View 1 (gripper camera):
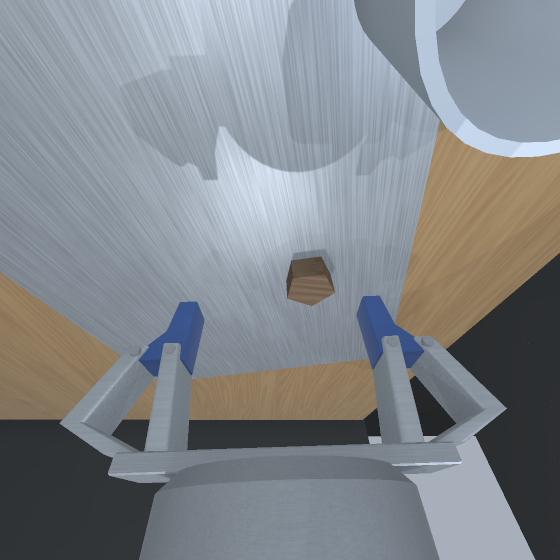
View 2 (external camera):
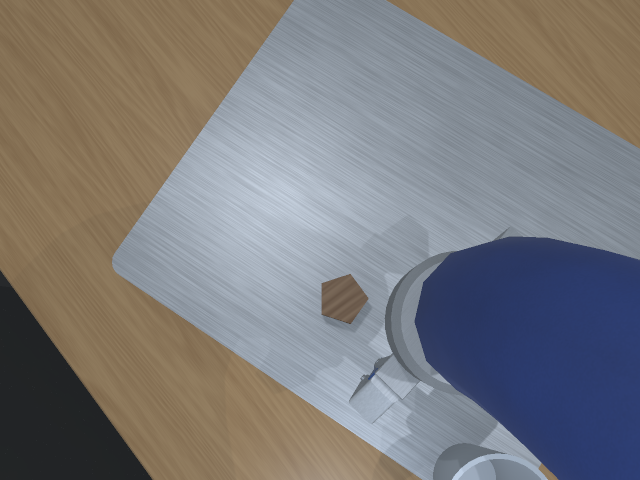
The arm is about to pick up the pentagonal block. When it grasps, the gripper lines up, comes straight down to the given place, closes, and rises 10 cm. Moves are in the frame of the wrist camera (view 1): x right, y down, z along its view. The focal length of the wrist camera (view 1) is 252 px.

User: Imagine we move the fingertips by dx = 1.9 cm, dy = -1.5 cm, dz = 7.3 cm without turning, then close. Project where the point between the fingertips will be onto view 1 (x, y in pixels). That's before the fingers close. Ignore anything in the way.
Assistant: (303, 280)

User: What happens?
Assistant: The fingers miss it, and close on air.

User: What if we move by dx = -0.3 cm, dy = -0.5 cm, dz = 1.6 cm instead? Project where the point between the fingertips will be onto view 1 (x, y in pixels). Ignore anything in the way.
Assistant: (275, 297)

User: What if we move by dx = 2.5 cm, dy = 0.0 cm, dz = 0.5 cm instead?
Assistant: (325, 307)
